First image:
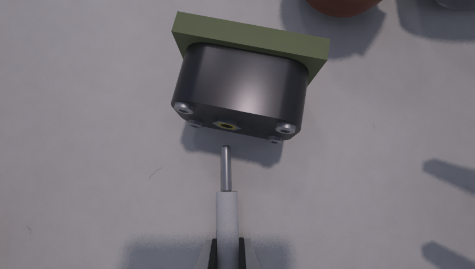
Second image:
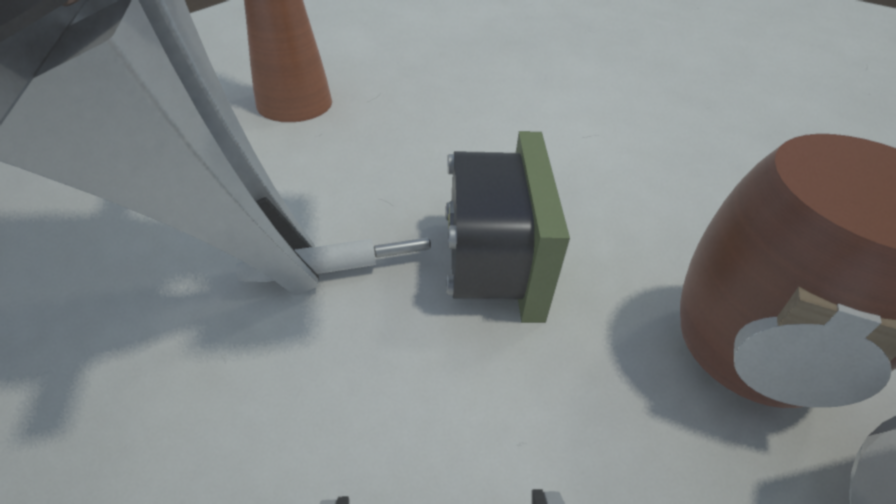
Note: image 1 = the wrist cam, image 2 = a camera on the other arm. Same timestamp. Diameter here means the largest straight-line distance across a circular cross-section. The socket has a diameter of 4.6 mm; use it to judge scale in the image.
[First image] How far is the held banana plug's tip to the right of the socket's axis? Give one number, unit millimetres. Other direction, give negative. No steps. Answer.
1.4
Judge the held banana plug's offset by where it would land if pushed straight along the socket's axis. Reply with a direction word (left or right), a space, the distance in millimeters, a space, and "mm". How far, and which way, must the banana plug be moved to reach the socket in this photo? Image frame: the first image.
left 1.4 mm
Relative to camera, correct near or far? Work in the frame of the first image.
Near
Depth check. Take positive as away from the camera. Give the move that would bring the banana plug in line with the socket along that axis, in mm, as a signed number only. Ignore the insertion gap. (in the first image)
-10.1
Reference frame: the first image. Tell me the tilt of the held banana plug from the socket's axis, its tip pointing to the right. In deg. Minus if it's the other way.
-13
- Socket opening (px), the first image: (226, 126)
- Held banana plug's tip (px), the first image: (225, 145)
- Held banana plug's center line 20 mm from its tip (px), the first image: (226, 196)
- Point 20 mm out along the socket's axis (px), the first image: (214, 180)
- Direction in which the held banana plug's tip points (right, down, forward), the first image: [-0.03, -0.98, 0.21]
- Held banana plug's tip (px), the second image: (430, 243)
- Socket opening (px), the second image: (449, 218)
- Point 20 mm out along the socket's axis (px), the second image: (383, 217)
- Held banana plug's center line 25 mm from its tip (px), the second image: (350, 255)
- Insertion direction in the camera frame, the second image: [1.00, 0.01, 0.06]
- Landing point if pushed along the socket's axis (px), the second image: (448, 243)
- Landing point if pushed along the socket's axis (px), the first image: (228, 132)
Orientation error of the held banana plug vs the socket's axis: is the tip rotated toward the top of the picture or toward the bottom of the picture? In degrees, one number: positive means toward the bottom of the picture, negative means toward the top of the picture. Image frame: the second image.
-9
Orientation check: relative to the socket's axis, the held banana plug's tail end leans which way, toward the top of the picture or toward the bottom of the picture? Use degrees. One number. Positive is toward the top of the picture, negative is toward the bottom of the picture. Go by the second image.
-9
